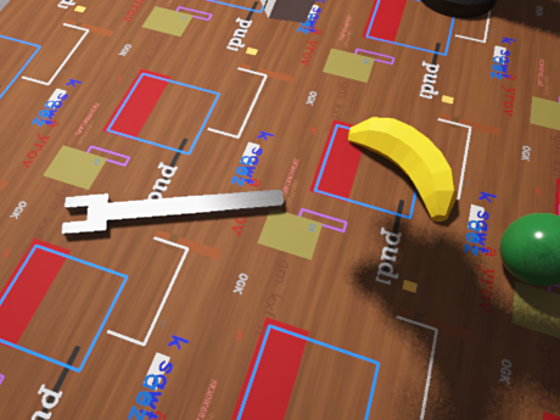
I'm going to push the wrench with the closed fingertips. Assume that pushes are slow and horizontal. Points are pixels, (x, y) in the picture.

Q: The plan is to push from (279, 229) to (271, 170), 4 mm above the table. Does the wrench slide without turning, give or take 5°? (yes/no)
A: no
